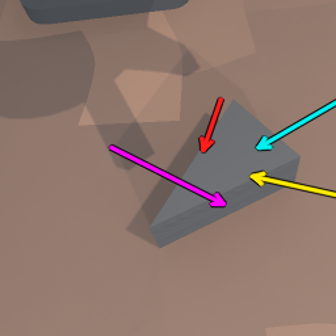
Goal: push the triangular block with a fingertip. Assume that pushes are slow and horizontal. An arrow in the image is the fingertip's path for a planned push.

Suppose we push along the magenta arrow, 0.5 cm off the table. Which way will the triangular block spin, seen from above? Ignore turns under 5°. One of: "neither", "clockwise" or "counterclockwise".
counterclockwise

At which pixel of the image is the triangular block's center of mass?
(230, 171)

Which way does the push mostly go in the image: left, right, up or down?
right

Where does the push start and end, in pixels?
From (111, 147) to (223, 204)
